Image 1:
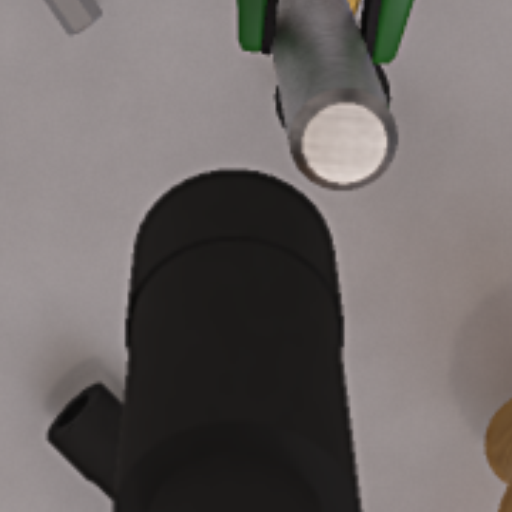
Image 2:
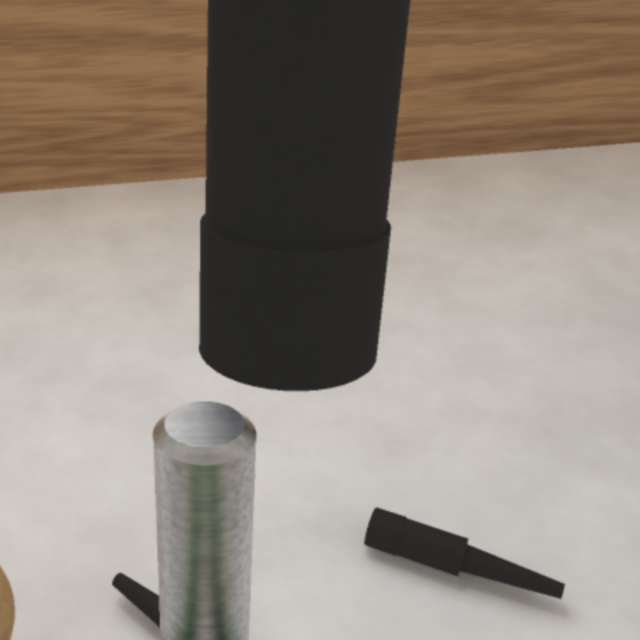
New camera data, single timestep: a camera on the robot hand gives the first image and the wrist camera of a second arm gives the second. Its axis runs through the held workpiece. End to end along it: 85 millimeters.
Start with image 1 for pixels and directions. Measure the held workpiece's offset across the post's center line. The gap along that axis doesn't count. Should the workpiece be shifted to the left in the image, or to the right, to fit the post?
It should be shifted to the right.
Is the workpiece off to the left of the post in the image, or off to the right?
It's off to the left.
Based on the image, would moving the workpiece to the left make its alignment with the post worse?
Yes
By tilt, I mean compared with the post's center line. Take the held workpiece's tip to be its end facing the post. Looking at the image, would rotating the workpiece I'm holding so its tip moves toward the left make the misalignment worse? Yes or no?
No
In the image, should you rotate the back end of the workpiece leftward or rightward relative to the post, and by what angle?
Rightward, 2.0°
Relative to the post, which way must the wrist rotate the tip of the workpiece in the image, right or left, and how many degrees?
Left, 2.0 degrees
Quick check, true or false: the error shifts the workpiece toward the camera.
False
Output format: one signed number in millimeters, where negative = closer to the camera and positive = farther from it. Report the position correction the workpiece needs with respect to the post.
-9.3
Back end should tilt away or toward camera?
toward
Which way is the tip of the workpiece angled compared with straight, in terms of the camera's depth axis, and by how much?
Toward the camera, 4.4°
